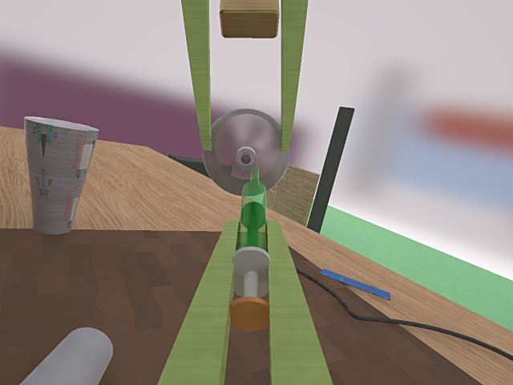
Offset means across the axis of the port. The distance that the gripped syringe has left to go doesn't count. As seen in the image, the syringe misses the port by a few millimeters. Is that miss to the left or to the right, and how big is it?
To the right, 4.8 mm

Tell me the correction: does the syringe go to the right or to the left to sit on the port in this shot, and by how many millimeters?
To the left, 4.8 millimeters

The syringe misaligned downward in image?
Yes

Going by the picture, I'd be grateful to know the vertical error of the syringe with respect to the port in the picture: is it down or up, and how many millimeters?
Down, 4.8 mm

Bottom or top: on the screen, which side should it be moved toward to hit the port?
top

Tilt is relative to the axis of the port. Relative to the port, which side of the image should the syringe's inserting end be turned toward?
Left

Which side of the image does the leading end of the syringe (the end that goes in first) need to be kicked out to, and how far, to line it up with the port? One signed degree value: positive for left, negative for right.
2.1°

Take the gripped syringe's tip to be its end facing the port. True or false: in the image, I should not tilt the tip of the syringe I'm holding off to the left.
False

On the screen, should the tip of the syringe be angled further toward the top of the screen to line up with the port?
No
